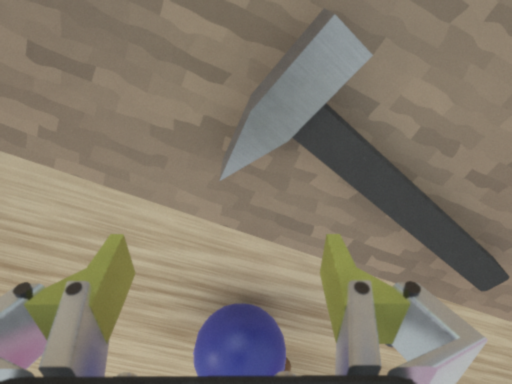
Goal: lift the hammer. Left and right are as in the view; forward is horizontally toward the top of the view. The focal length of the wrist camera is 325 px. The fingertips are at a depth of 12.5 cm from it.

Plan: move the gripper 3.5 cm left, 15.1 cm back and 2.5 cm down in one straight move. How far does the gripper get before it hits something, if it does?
About 12.4 cm

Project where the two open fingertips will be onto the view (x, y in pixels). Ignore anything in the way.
[138, 379] and [242, 379]

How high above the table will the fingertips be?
5.5 cm

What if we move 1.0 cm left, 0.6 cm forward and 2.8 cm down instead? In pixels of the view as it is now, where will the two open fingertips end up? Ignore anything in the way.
[124, 198] and [290, 198]

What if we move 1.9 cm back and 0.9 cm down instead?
[146, 270] and [313, 269]

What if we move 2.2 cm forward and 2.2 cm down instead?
[134, 174] and [319, 174]

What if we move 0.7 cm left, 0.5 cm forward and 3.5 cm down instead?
[136, 192] and [295, 192]
